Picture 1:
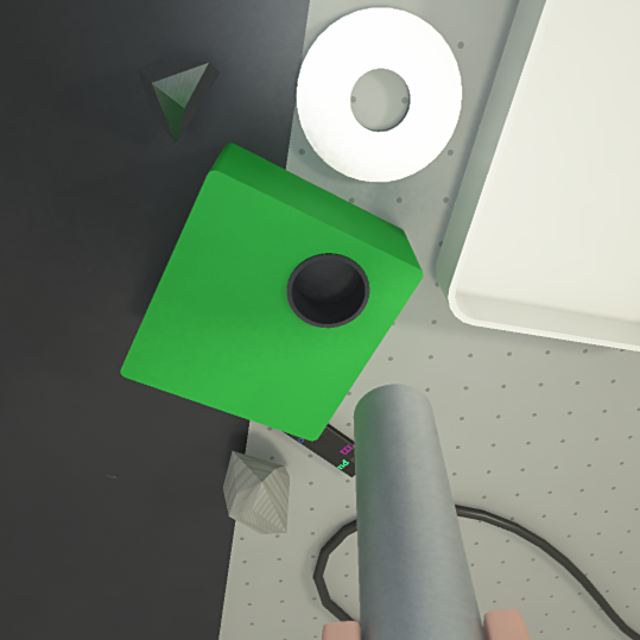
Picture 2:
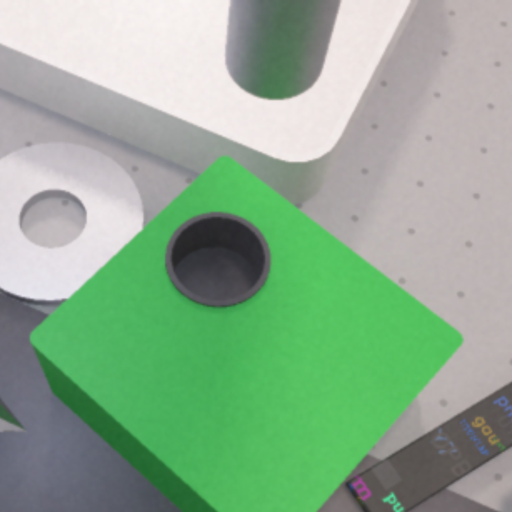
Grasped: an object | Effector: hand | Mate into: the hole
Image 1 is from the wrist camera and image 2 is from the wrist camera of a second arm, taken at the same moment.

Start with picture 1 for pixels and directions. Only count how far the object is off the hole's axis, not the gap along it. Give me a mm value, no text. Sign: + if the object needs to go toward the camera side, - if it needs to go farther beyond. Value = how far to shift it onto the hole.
6.2
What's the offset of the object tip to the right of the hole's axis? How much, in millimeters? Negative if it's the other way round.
+12.4
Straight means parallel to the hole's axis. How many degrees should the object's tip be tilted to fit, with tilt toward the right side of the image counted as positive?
-3°
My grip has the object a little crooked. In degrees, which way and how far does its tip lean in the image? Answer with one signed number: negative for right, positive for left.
-3°
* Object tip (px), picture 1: (393, 416)
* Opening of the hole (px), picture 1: (328, 292)
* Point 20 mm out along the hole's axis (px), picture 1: (331, 324)
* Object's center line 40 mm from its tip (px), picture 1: (413, 574)
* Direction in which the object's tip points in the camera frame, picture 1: [-0.05, -0.46, 0.89]
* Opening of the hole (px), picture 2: (218, 257)
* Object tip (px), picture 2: (274, 57)
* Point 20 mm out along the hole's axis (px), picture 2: (223, 214)
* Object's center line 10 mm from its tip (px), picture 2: (281, 18)
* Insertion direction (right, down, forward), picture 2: [0.00, 0.32, 0.95]
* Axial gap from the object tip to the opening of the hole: 55.8 mm
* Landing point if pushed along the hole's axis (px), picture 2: (246, 218)
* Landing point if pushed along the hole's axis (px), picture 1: (368, 303)
